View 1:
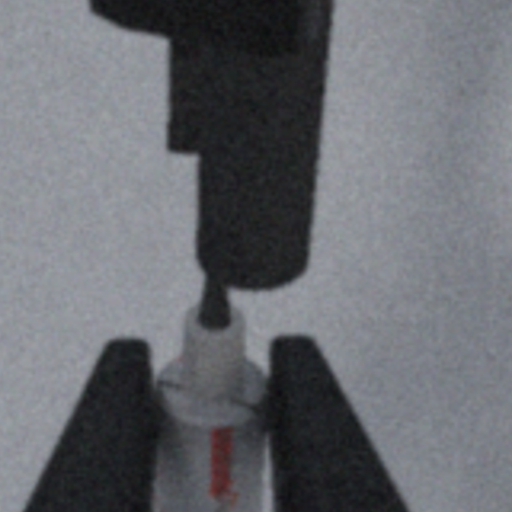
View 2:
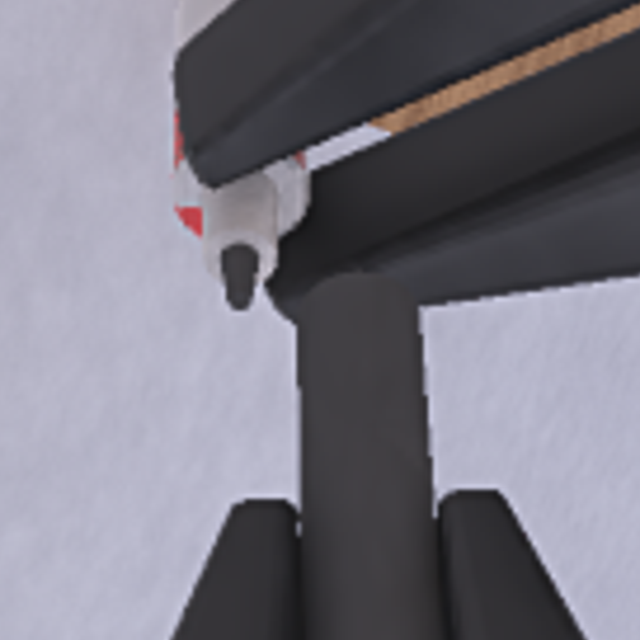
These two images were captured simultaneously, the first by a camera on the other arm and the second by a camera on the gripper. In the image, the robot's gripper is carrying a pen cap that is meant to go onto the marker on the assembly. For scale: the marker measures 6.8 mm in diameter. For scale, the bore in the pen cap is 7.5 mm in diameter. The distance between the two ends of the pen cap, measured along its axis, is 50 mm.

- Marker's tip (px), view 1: (215, 275)
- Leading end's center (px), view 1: (252, 259)
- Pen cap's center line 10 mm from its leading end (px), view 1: (258, 154)
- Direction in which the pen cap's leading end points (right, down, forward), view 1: [-0.03, 0.71, 0.70]
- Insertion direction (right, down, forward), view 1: [-0.02, 0.71, 0.70]
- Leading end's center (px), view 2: (358, 318)
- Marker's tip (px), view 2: (239, 301)
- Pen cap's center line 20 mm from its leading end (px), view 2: (367, 508)
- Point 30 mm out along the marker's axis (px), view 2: (239, 574)
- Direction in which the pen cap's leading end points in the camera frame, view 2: [-0.05, -0.79, 0.61]
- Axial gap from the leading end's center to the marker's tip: 10.2 mm
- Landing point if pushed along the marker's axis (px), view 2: (354, 232)
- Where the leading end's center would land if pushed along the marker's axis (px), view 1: (247, 353)

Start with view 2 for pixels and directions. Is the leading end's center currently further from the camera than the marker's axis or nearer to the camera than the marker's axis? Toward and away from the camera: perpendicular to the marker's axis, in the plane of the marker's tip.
Nearer

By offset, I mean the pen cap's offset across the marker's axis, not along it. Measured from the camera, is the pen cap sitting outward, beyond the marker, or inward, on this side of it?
Inward

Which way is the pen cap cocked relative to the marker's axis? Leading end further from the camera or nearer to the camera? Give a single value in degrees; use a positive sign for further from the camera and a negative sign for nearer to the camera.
0

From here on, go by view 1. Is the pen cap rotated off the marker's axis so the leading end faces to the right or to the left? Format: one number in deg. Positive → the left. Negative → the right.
0
